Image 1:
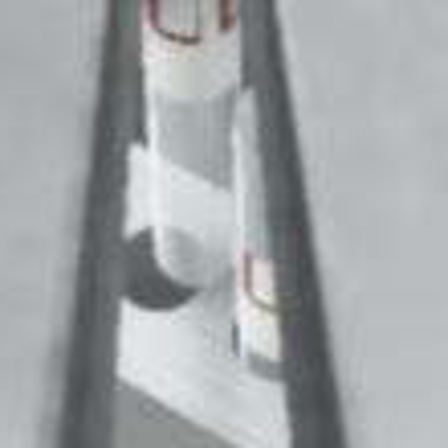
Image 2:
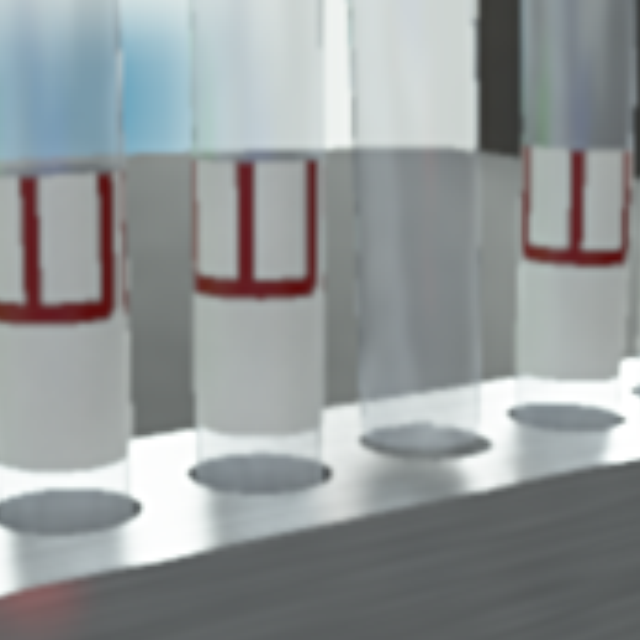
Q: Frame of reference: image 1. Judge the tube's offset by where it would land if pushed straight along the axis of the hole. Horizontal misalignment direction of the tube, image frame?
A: right
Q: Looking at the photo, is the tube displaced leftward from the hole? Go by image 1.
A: No
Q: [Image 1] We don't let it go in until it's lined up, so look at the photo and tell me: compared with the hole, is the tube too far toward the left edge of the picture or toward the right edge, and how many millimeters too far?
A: Toward the right edge, 4.7 mm
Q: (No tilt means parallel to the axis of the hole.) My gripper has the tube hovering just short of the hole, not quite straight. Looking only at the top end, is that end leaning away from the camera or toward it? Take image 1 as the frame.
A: Toward the camera.
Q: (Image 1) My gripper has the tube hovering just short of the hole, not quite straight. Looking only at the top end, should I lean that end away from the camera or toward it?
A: Away from the camera.
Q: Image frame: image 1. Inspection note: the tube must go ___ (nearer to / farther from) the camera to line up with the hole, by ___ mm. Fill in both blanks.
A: Nearer to, 0.7 mm
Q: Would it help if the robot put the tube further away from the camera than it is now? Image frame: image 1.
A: No
